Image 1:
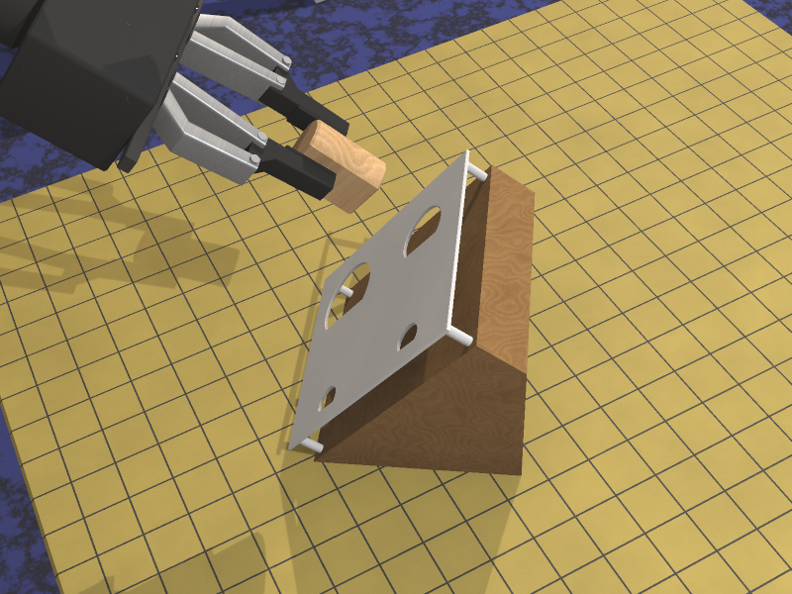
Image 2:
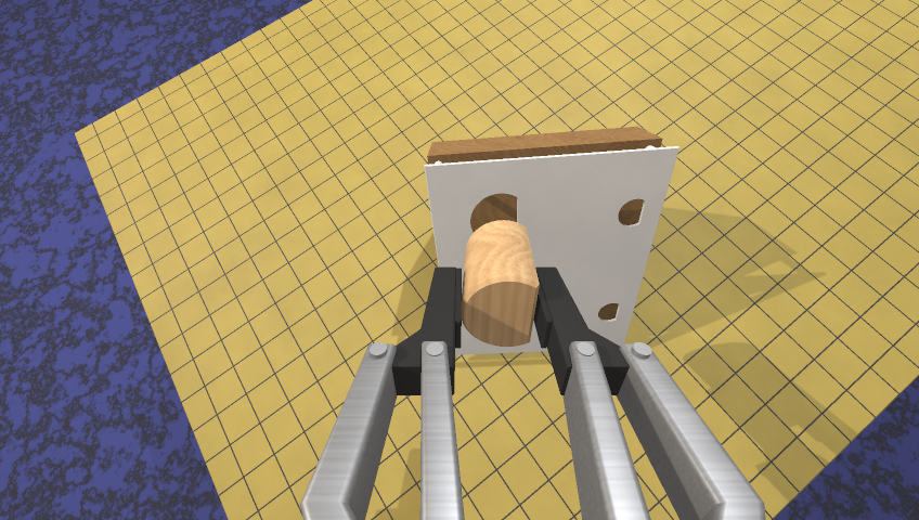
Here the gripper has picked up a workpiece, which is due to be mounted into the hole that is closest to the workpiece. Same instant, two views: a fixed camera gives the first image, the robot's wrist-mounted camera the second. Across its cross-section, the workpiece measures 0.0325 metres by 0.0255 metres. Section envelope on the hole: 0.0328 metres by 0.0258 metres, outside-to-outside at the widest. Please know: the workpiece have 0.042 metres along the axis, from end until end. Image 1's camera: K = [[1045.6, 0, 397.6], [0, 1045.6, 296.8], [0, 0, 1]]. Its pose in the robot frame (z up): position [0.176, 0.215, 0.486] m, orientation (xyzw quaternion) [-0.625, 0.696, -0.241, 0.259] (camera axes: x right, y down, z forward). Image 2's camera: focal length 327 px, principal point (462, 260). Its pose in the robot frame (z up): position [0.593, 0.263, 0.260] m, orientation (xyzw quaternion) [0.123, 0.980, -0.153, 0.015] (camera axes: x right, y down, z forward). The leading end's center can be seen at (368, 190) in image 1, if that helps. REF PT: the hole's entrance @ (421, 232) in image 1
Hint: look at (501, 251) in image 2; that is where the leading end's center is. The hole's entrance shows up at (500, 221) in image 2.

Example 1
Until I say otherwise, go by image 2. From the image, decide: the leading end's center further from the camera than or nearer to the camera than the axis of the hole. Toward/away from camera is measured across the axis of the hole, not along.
nearer
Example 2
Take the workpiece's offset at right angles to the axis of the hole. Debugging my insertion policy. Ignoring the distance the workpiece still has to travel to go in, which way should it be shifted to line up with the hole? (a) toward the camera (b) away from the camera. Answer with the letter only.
b
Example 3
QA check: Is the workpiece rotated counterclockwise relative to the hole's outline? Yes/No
No
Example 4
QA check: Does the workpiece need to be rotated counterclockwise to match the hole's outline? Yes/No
Yes
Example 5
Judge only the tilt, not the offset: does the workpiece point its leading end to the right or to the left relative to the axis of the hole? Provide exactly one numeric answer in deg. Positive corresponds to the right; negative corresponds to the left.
2
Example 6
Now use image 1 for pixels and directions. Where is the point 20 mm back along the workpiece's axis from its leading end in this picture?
(336, 169)
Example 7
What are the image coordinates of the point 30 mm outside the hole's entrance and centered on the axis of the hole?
(375, 204)
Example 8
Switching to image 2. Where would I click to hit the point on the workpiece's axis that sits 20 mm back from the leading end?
(504, 278)
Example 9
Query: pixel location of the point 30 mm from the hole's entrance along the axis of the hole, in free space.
(505, 250)
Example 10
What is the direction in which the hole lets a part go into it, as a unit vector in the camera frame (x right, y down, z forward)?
[0.01, -0.55, 0.84]
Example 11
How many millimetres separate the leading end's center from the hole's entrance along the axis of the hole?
37.5 mm
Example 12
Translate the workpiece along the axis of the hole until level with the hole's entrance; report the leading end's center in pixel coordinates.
(495, 215)
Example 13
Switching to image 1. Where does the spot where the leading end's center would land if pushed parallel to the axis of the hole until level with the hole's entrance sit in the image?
(426, 225)
